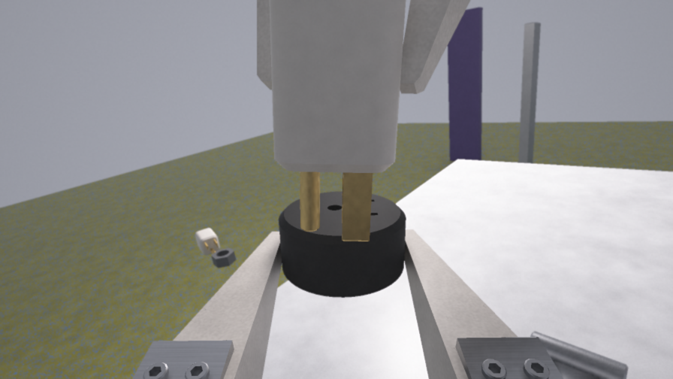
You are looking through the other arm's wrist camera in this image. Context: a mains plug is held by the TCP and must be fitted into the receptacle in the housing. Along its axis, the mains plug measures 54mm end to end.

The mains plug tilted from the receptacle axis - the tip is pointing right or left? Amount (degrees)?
left, 2.2°
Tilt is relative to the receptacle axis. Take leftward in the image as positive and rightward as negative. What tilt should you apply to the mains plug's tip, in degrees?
-2.2°
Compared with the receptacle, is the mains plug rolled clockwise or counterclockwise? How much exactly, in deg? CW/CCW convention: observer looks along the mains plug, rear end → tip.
clockwise, 0.1°
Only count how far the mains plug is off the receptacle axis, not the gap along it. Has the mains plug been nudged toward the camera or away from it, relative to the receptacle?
Toward it
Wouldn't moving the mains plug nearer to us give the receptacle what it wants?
No
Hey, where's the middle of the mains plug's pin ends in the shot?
[333, 229]
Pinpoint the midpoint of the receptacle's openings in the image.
[351, 207]
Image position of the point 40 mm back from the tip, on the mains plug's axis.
[336, 57]
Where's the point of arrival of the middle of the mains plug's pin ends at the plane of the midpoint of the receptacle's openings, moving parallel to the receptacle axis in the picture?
[334, 258]
